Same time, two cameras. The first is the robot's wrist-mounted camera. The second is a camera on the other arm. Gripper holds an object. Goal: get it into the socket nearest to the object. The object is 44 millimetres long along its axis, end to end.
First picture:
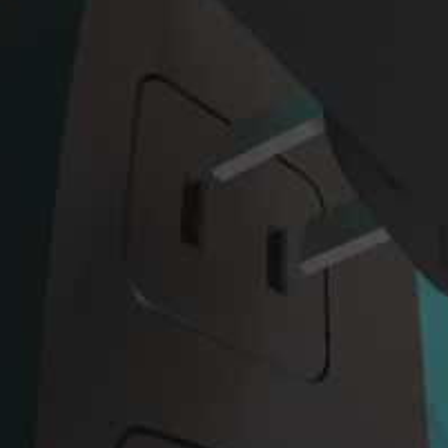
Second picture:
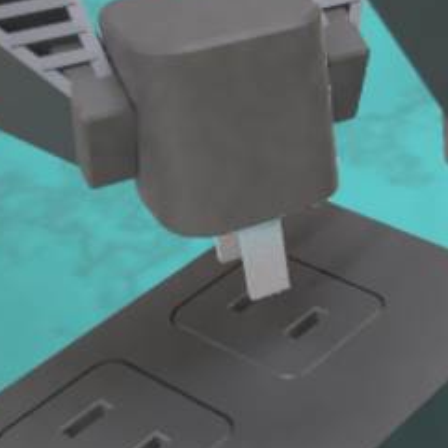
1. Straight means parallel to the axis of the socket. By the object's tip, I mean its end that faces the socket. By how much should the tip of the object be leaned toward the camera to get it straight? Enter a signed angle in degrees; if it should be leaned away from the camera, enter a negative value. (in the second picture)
-2.5°
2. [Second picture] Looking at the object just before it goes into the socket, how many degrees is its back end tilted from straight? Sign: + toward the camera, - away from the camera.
-2.5°
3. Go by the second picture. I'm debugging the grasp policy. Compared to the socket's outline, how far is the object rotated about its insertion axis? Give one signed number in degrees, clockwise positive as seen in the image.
21.1°
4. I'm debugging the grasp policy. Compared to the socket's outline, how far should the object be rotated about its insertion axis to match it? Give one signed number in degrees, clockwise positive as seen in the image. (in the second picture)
-21.1°
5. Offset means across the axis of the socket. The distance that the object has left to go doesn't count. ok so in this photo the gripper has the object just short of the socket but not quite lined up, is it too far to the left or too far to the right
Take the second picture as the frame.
too far to the left
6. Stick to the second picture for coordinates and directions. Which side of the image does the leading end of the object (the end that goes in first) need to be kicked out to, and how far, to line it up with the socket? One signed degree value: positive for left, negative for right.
-3.7°
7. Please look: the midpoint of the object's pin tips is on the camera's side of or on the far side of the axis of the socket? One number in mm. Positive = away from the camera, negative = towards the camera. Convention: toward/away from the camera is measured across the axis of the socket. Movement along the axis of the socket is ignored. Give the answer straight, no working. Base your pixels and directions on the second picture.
3
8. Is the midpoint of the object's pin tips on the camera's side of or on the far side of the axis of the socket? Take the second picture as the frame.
far side
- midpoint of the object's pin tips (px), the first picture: (263, 203)
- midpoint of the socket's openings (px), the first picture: (237, 233)
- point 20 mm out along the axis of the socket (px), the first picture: (412, 166)
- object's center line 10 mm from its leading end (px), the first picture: (353, 160)
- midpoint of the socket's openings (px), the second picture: (277, 309)
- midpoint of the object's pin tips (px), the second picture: (253, 275)
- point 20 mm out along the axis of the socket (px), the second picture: (253, 207)
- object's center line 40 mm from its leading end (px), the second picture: (214, 37)
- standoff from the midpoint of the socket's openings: 6 mm
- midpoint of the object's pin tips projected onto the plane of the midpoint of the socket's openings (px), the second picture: (261, 303)
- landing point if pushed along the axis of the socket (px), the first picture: (214, 223)
